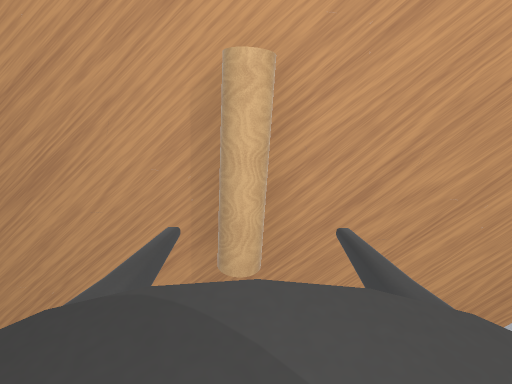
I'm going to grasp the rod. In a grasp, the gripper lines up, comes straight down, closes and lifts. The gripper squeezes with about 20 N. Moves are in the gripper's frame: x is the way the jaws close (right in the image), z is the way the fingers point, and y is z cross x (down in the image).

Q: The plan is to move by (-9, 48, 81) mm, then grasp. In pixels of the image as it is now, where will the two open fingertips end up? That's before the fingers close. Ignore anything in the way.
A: (201, 244) and (291, 245)

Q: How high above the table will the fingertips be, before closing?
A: 22 mm

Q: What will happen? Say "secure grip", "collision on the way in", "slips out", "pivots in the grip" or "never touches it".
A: secure grip
